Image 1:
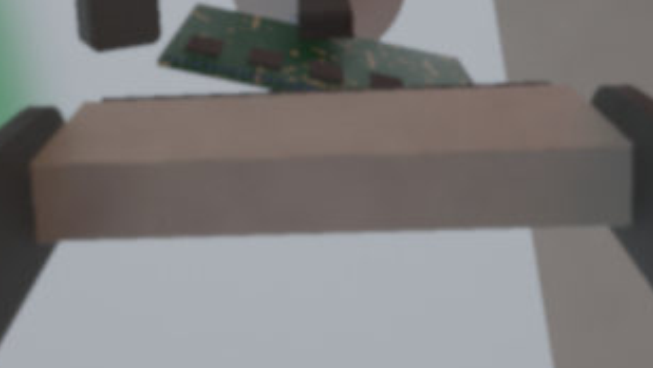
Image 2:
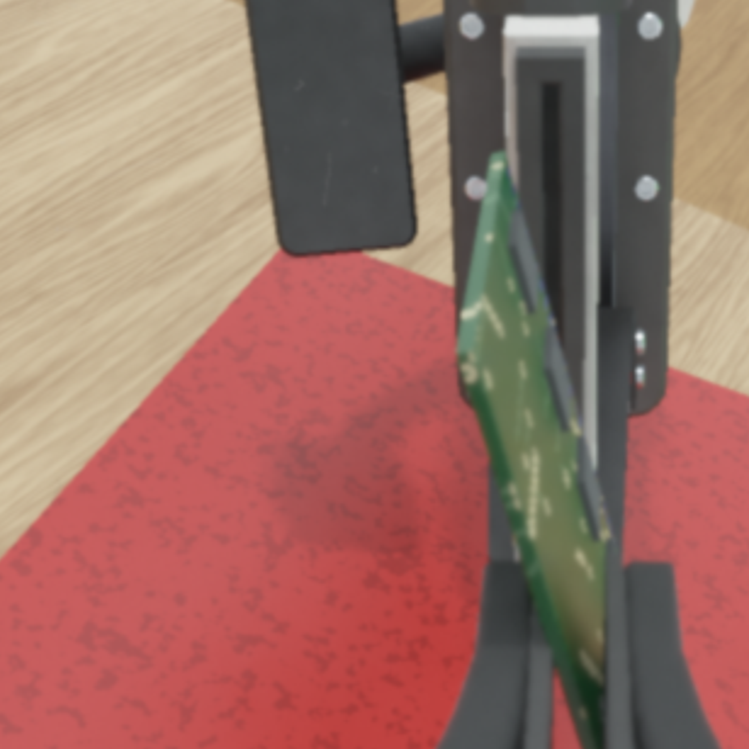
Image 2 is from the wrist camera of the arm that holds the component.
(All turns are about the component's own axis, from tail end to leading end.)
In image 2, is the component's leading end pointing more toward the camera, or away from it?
Away

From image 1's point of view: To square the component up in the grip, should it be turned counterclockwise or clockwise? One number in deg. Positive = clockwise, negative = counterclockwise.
-15

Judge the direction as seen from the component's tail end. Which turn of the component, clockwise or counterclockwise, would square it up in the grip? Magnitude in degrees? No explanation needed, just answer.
15° clockwise
